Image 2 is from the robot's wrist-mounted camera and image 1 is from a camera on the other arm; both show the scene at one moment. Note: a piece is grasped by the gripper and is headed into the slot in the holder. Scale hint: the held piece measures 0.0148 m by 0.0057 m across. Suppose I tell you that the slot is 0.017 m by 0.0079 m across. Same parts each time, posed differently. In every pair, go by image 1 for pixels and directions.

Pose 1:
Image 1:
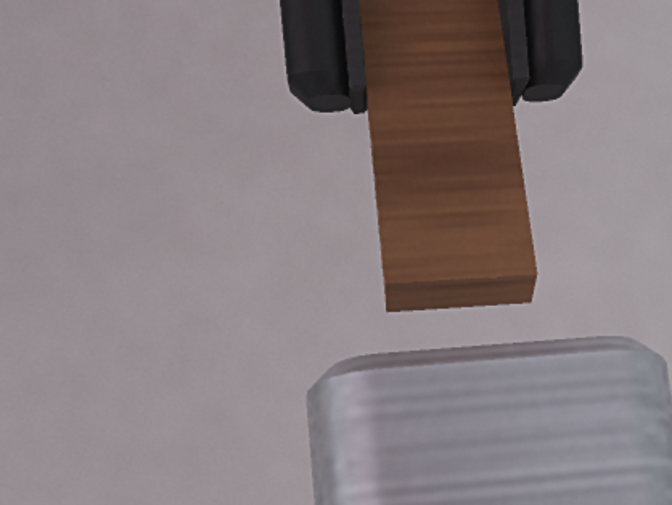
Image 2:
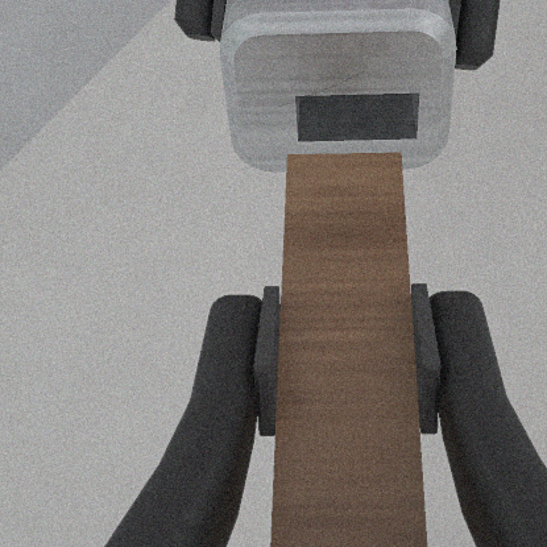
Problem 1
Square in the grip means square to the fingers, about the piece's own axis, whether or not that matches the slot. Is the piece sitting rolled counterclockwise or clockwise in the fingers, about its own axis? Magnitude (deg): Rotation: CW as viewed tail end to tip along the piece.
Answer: 0 deg

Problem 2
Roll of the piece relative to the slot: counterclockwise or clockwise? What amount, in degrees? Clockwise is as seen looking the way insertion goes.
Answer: 0 deg

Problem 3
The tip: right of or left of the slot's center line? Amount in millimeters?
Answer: Right, 1.9 mm

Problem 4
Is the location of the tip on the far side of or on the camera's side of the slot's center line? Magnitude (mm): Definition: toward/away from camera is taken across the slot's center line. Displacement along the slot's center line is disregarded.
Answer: Far side, 0.6 mm

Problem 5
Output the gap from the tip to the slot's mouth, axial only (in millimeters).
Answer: 10.3 mm

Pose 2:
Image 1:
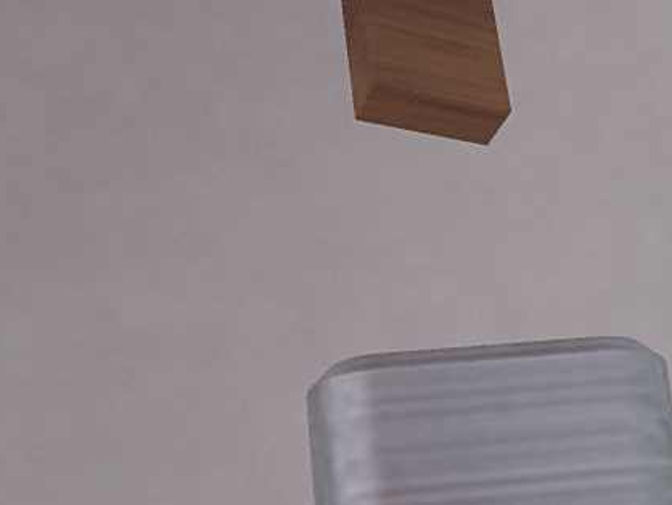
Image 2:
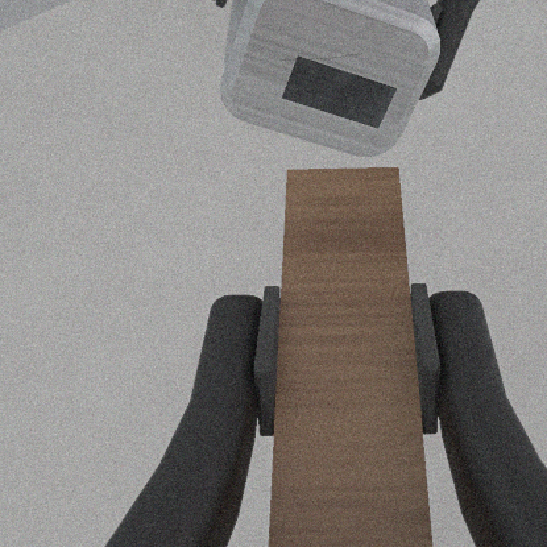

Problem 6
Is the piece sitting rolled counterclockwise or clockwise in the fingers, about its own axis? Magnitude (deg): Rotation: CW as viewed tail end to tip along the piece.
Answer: 0 deg

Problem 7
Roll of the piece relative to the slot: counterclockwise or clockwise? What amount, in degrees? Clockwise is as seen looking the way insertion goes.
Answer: Counterclockwise, 22 deg

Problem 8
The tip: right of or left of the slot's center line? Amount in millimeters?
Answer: Right, 1.3 mm

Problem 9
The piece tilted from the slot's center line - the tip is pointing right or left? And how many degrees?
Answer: Right, 2 deg

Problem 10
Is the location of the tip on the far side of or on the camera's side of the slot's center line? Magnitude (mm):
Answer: Camera's side, 1.0 mm

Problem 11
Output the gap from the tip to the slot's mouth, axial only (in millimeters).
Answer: 28.8 mm

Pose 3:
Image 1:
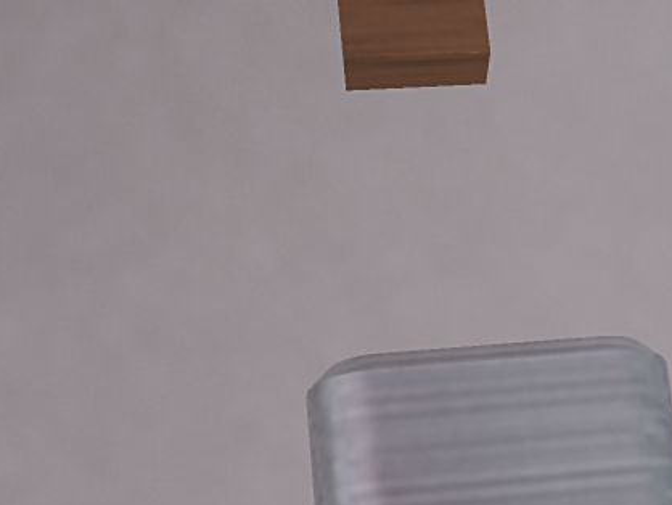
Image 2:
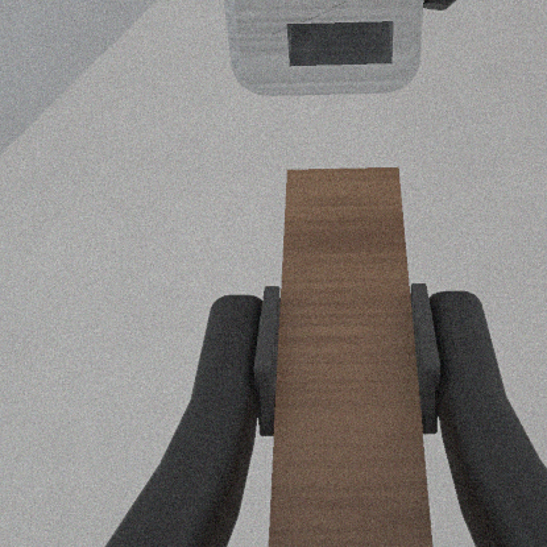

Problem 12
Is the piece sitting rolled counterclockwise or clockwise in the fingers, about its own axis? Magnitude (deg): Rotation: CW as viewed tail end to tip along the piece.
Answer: 0 deg

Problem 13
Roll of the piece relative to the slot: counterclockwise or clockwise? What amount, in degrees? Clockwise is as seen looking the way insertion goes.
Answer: 0 deg

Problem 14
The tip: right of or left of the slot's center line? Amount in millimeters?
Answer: 0.0 mm

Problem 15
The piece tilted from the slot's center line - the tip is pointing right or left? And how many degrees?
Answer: 0 deg

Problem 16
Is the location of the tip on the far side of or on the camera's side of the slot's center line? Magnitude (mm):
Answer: 0.0 mm

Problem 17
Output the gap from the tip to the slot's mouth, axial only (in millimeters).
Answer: 34.5 mm

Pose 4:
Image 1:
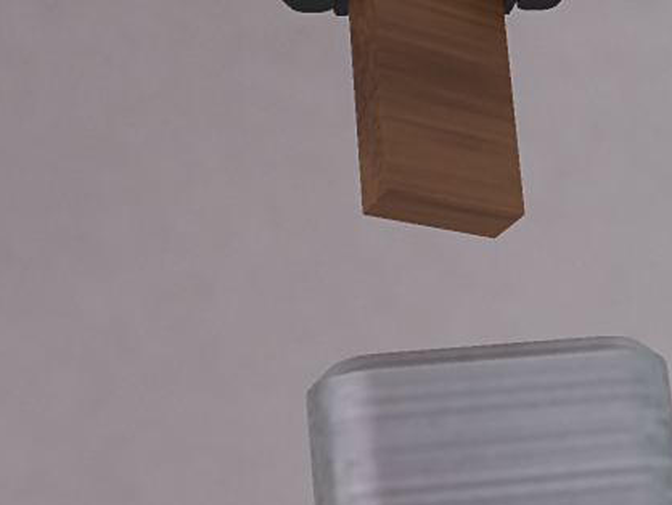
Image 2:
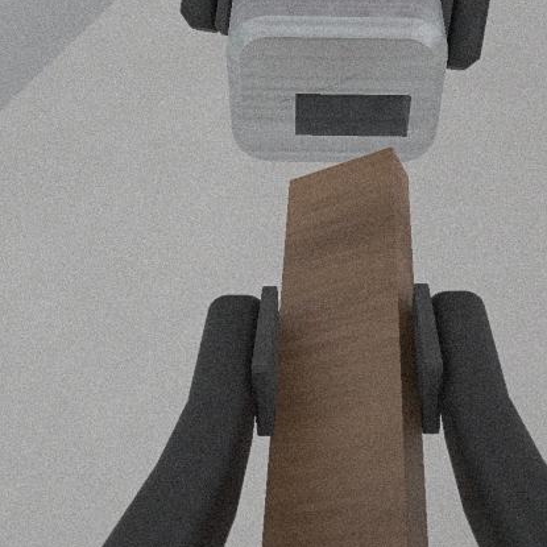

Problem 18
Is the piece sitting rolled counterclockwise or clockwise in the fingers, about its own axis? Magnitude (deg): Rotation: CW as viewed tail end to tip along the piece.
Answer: Counterclockwise, 23 deg

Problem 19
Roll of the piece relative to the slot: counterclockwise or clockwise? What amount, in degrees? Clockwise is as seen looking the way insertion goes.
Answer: Counterclockwise, 26 deg

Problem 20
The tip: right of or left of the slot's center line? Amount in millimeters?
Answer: Right, 1.2 mm

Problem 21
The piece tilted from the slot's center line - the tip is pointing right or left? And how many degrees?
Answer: Left, 1 deg

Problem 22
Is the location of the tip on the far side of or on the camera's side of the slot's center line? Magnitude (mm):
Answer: Camera's side, 3.1 mm

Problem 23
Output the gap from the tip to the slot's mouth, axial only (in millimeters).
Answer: 17.0 mm

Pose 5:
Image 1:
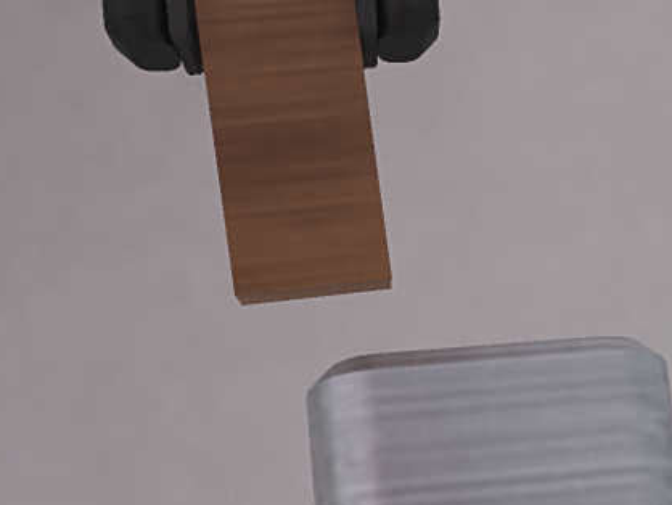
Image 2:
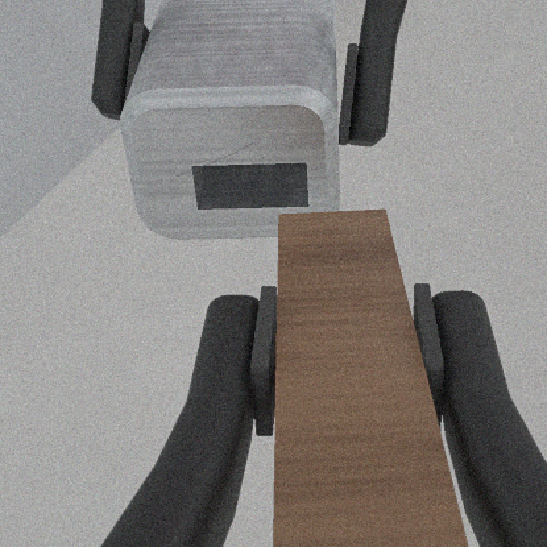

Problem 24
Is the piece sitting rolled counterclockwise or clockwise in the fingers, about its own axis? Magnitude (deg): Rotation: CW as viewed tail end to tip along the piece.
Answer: 0 deg

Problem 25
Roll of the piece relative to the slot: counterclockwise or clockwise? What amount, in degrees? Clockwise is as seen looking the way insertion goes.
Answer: 0 deg

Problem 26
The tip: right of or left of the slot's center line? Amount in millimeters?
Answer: Left, 12.1 mm

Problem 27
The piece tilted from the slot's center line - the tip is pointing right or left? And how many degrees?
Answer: Right, 2 deg

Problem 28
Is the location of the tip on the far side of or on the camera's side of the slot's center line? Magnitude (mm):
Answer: Camera's side, 0.3 mm

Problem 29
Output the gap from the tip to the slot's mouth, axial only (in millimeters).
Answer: 11.3 mm
